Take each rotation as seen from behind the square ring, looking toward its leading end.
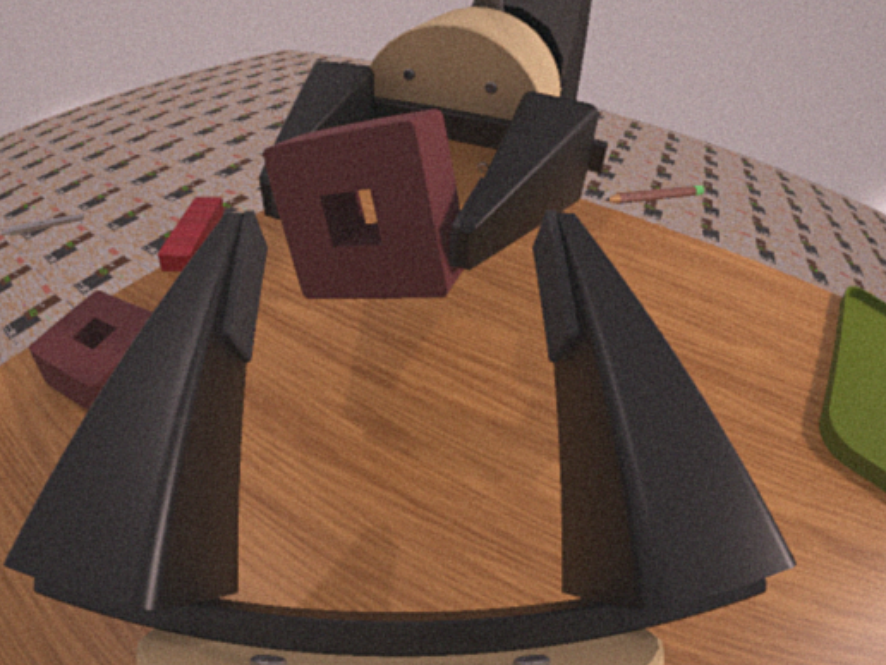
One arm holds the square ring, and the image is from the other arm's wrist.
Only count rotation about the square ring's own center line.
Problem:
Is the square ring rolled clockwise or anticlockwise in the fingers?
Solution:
clockwise
